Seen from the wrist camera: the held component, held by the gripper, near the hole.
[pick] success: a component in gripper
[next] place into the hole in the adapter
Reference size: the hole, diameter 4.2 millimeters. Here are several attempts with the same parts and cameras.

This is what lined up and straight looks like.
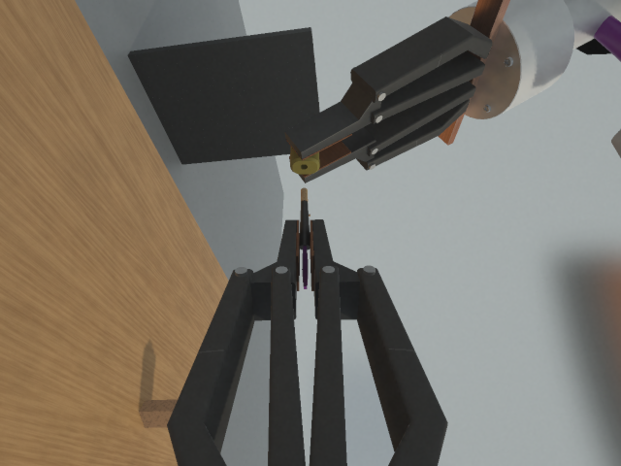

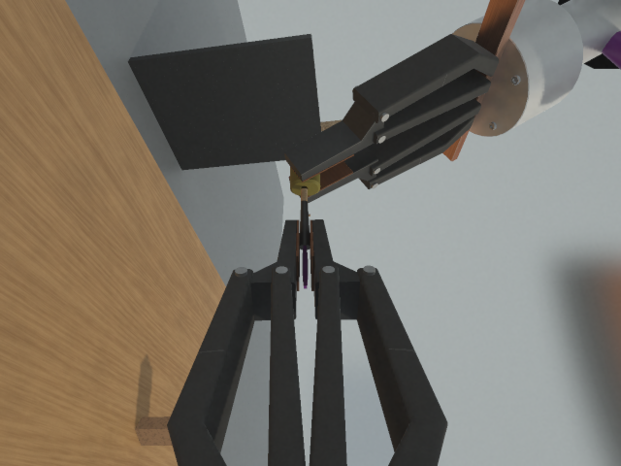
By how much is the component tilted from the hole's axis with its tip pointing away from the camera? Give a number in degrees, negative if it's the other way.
0

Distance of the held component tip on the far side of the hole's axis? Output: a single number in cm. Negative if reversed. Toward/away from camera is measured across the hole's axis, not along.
-0.02
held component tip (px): (304, 190)
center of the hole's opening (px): (304, 188)
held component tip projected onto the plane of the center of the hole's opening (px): (304, 188)

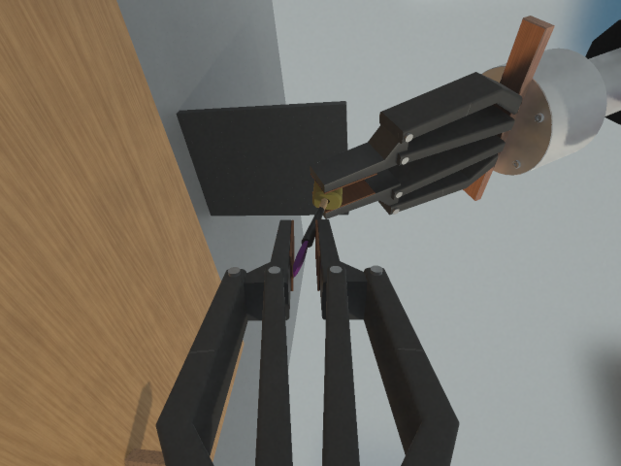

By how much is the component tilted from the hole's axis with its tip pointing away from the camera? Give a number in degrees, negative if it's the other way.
6

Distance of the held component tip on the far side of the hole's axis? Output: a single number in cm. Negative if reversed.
-0.09
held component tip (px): (325, 200)
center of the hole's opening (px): (325, 201)
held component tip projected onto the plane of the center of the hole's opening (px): (325, 200)

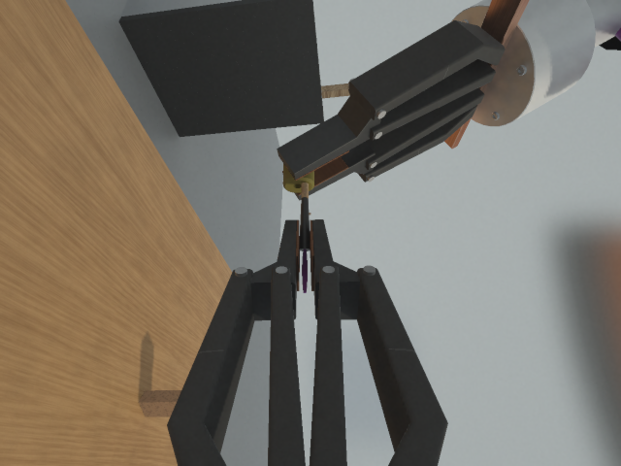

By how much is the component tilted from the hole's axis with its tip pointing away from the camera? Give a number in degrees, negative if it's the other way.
-10

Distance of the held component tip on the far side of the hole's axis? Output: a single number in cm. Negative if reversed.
-0.28
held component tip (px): (304, 183)
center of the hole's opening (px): (297, 186)
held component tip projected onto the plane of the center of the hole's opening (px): (304, 183)

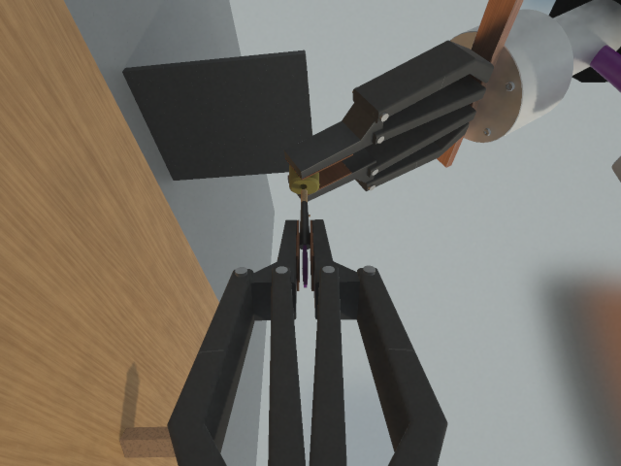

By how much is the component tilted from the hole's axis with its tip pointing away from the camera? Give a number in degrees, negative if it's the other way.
0

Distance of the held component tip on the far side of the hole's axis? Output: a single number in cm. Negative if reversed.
0.10
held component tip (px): (304, 191)
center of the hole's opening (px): (303, 186)
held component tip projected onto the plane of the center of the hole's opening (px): (304, 187)

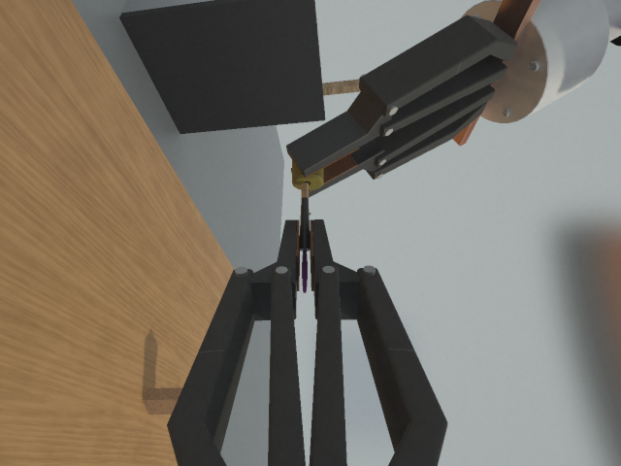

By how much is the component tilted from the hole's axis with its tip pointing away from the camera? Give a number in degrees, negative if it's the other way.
-8

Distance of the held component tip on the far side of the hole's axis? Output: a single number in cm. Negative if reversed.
0.00
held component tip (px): (304, 184)
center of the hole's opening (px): (306, 183)
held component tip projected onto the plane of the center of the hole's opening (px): (304, 183)

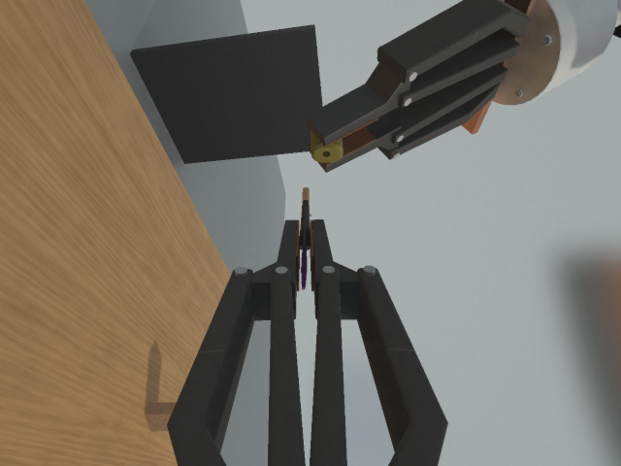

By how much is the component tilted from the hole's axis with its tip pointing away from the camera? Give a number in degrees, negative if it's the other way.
-1

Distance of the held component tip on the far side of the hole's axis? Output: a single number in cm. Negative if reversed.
1.33
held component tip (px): (306, 189)
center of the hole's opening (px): (326, 154)
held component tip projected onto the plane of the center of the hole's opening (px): (305, 172)

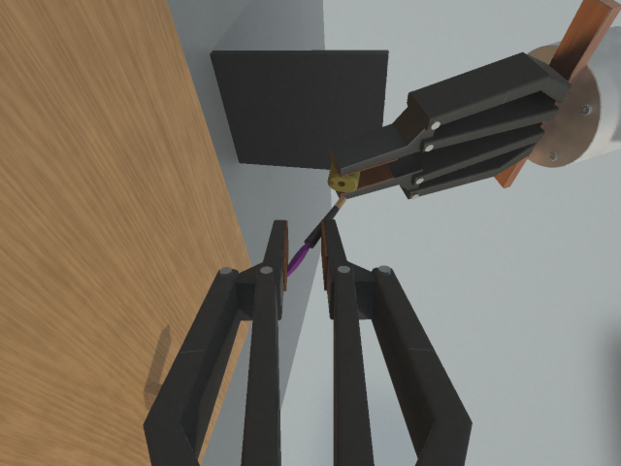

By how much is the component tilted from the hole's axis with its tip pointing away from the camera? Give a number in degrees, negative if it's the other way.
3

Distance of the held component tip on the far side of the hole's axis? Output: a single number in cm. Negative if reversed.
0.30
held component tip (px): (343, 198)
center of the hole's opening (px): (341, 184)
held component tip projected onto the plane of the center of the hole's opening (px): (345, 188)
